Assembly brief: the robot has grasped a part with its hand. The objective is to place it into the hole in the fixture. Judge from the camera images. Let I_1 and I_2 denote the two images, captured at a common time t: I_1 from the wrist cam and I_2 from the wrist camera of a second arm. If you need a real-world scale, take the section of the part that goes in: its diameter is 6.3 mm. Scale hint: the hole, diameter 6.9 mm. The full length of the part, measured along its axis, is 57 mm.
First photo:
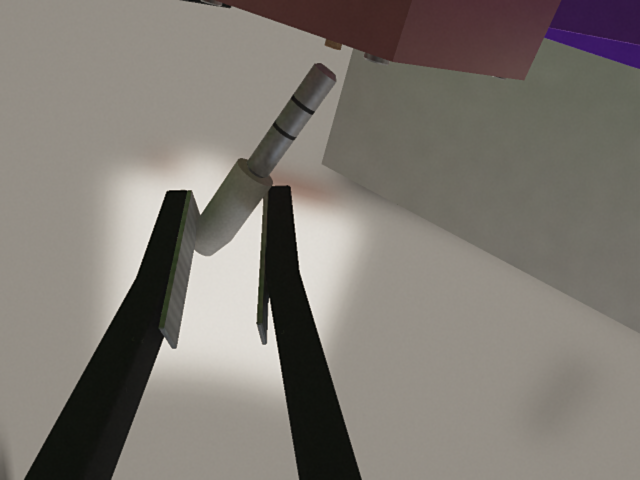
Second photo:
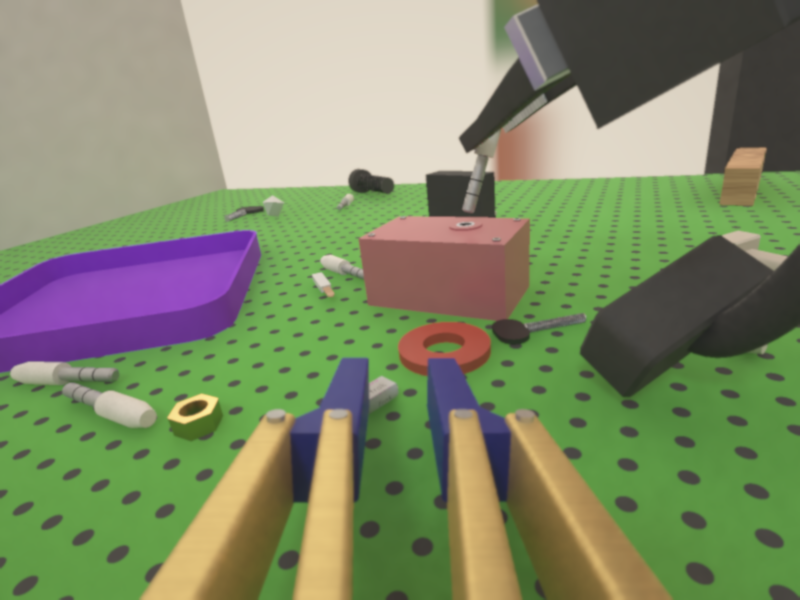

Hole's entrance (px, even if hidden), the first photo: [339, 37]
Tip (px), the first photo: [328, 69]
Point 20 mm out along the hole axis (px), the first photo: [317, 125]
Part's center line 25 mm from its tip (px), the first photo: [266, 156]
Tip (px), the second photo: [467, 212]
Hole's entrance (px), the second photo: [465, 224]
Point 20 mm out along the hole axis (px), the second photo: [463, 187]
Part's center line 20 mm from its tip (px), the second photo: [478, 174]
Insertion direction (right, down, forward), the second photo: [0.11, 0.92, 0.39]
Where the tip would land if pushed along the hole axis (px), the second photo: [468, 224]
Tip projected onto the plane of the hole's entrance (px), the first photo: [336, 37]
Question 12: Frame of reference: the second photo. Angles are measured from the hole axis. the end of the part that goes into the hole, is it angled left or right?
left
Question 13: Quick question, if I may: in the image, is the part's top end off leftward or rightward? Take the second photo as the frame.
It is off 19° rightward.
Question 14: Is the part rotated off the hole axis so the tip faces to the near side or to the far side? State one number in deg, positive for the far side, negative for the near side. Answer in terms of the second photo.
-12
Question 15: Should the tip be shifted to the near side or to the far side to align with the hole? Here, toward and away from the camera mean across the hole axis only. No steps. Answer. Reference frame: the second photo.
Far side
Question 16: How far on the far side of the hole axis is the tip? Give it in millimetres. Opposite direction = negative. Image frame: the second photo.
-0.8
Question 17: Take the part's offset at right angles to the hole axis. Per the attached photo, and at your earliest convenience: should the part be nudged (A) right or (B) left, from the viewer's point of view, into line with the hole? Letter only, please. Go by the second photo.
B
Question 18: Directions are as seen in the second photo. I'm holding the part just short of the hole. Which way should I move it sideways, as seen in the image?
Left.
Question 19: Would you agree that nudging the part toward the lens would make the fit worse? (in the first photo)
Yes
